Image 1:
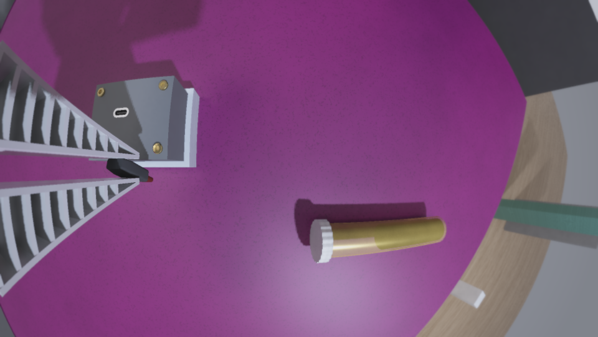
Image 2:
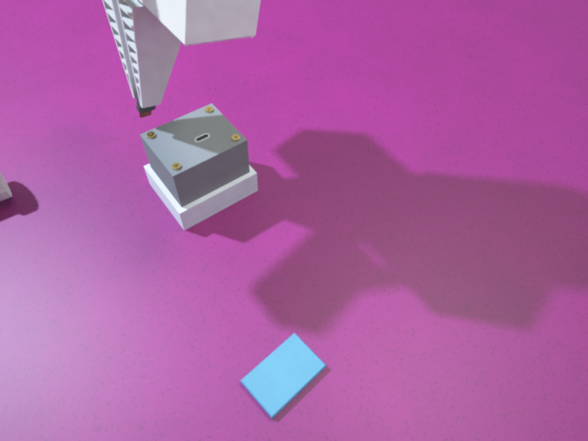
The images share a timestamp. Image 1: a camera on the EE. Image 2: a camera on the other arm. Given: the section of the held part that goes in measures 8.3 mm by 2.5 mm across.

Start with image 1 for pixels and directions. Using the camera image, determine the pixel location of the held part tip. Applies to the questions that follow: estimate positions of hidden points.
[147, 179]
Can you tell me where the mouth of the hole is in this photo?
[120, 112]
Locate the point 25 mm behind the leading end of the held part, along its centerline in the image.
[116, 164]
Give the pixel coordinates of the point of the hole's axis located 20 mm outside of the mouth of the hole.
[101, 103]
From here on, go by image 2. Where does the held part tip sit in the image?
[145, 115]
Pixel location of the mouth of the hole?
[202, 137]
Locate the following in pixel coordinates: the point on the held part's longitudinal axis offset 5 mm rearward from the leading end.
[145, 110]
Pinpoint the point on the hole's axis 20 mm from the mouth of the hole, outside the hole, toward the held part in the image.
[197, 114]
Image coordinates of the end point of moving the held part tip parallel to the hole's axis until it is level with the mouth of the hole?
[146, 119]
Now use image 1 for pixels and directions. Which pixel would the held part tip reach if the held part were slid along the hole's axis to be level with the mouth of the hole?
[150, 179]
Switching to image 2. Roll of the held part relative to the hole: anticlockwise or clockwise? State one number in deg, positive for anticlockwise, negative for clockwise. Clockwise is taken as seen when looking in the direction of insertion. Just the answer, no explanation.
0
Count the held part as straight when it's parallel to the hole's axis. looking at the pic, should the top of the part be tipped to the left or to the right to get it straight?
left
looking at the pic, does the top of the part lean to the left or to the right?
right
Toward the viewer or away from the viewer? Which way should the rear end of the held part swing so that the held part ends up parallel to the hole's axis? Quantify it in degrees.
away, 13°
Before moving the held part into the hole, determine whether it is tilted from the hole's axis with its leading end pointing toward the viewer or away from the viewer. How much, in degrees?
away, 13°
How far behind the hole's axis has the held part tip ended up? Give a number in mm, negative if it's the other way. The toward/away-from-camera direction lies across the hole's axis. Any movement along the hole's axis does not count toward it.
+27.3
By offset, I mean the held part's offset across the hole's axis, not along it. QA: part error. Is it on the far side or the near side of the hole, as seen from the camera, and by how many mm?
Far side, 27.3 mm
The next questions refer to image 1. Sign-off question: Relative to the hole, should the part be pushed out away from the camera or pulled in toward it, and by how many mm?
Out away from the camera, 28.2 mm
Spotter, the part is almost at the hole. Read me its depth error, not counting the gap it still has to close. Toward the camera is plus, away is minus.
+28.2 mm
